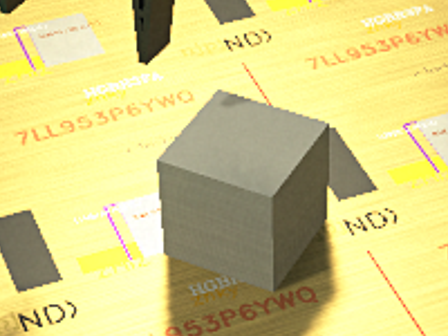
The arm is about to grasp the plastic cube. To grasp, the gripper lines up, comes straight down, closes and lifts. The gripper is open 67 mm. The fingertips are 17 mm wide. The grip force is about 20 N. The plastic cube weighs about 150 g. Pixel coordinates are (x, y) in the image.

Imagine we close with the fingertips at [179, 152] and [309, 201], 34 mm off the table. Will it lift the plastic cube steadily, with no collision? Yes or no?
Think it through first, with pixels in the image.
Way in: clear.
The fingers overlap it by 21 mm from their tips.
Width at the pads: 55 mm
Once gripped, the pads press on it head-on.
Weight: about 150 g
Center of mass: [245, 189], 1 mm horizontally from the middle of where it's gripped
The pads can hold that.
Answer: Yes
